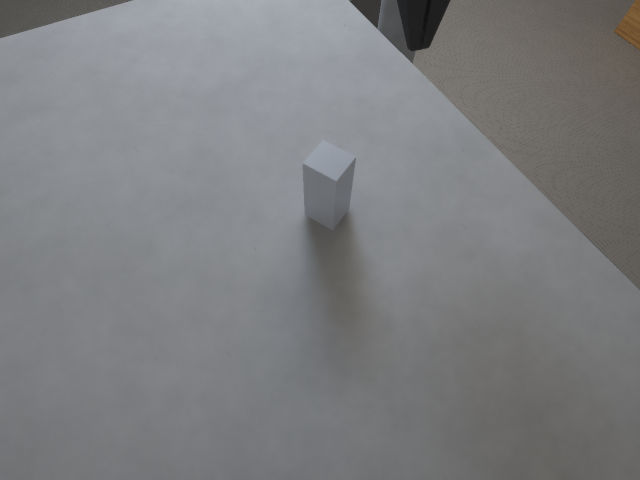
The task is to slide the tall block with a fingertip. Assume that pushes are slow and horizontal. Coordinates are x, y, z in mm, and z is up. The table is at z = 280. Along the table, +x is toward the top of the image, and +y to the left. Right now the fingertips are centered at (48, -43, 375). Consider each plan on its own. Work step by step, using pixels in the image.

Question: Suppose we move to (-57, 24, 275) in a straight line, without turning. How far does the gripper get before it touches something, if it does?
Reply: Path of the gripper's tip: (418, 48) to (329, 229)
Height above the table: 95 mm to -5 mm
After 110 mm, a finger hits the tall block at (335, 146).
Answer: About 110 mm

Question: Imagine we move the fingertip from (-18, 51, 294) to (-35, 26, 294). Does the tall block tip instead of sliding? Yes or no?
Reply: Center of mass: (328, 188)
Path: (298, 180) to (328, 196)
The push is 14 mm up, and the edge of the base is 15 mm past the center of mass.
Tipping takes table friction over about 1.1, and most tables have less.
Answer: No
